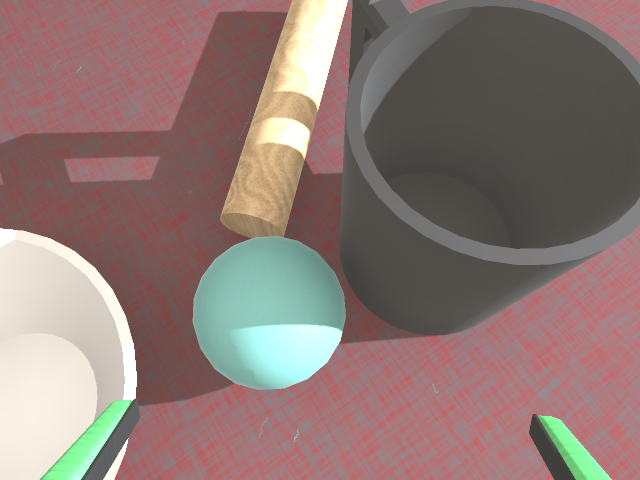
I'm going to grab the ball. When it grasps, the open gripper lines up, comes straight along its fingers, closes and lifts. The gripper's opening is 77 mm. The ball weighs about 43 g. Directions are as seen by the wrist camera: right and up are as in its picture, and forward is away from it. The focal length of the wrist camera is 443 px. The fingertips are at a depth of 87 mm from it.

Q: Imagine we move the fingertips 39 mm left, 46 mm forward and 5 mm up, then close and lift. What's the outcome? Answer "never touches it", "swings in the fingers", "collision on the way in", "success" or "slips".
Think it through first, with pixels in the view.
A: Open fingertips: (73, 333) and (326, 342)
Their height above the table: 43 mm
Way in: clear.
The fingers overlap it by 5 mm from their tips.
They meet a corner or a slope.
That's too steep for friction to hold.
Answer: slips
